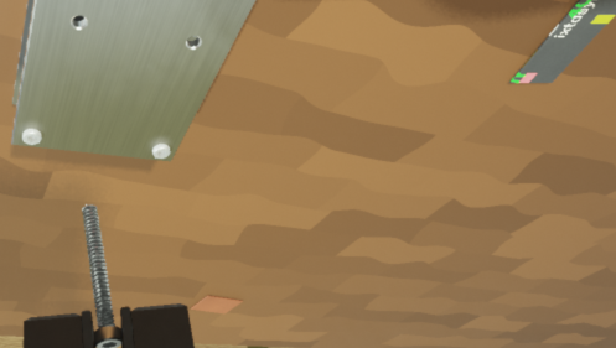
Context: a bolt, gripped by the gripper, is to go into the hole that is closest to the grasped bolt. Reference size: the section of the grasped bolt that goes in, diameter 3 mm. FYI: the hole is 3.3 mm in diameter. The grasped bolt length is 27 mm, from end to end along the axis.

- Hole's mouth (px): [79, 22]
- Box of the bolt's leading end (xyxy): [81, 203, 97, 212]
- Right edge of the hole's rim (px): [85, 22]
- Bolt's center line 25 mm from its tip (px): [107, 333]
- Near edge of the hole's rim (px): [78, 16]
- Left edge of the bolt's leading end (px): [81, 209]
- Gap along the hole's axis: 52.8 mm
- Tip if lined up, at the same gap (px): [92, 201]
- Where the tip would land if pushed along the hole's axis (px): [76, 30]
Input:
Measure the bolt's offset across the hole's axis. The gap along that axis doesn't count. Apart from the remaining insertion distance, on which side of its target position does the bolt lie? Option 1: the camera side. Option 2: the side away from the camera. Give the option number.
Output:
2
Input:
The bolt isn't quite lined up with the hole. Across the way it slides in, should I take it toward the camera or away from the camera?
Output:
toward
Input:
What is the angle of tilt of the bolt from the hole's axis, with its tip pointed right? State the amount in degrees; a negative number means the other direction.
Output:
-3
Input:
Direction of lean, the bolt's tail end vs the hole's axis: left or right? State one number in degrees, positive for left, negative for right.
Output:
-3
